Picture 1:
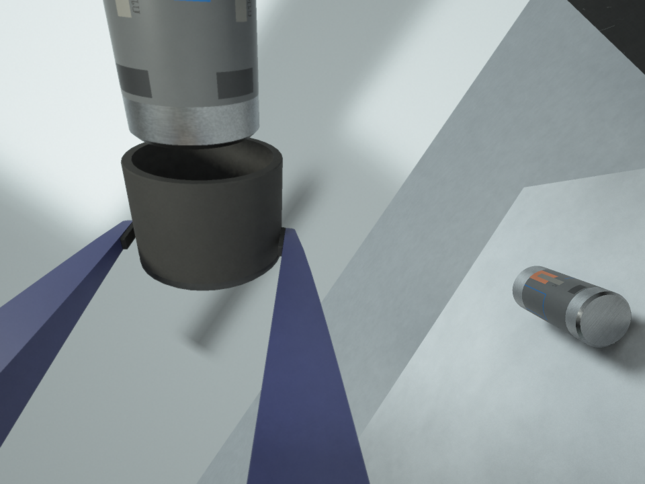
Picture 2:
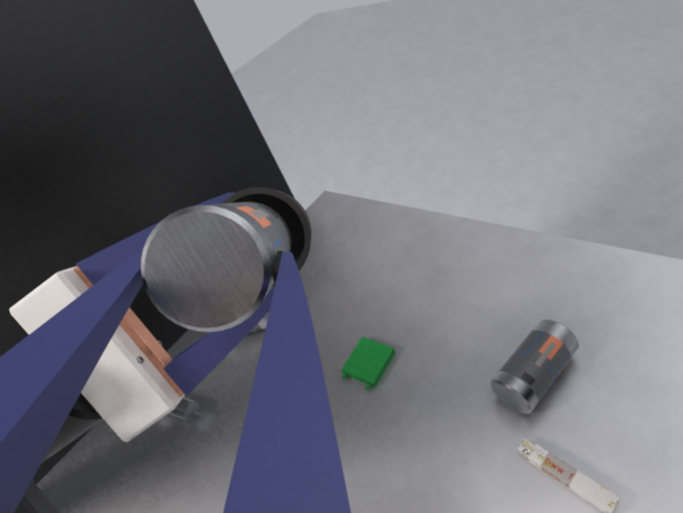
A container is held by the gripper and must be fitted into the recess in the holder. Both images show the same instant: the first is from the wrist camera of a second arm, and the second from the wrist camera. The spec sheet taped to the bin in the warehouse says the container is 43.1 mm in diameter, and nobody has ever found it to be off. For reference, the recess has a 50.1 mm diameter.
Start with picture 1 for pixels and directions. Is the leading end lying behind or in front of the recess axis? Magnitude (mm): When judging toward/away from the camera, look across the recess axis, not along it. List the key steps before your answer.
Leading end at (197, 130), recess at (205, 154)
Gap along the axis ≈ 9.7 mm
Pushed straight in, it lands at (199, 157)
Its miss has a component of 2.7 px toward the viewer
Scale that way ≈ 0.9 px/mm
Offset = 2.7 / 0.9 = 3.0 mm
Answer: 3.0 mm in front
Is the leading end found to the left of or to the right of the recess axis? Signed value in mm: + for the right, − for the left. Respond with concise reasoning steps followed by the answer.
Leading end at (197, 130), recess at (205, 154)
Gap along the axis ≈ 9.7 mm
Pushed straight in, it lands at (199, 157)
Its miss has a component of 5.9 px to the left
Scale that way ≈ 2.85 px/mm
Offset = 5.9 / 2.85 = 2.1 mm
Answer: -2.1
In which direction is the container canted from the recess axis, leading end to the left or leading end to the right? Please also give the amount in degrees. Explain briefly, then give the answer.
Leading end at (197, 130)
30 mm back along its center line: (186, 34)
If it were straight, that would be at (188, 34)
The difference has a component of 1.7 px to the left
At about 3.38 px/mm, that's 1.7 / 3.38 = 0.5 mm
Its rear end leans asin(0.5 / 30) = 1° that way, so its leading end points to the right
Answer: 1° right
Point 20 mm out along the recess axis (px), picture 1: (200, 98)
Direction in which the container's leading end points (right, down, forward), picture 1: [-0.06, 0.85, 0.53]
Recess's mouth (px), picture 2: (260, 238)
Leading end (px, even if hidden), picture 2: (251, 242)
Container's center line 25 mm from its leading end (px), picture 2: (242, 248)
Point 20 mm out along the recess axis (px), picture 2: (255, 242)
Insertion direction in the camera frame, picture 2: [-0.06, -0.13, 0.99]
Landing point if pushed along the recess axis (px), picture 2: (253, 240)
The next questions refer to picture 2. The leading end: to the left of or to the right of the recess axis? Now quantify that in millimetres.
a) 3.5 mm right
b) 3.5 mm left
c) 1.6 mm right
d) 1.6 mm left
b
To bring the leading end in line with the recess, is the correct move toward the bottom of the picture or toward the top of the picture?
Up
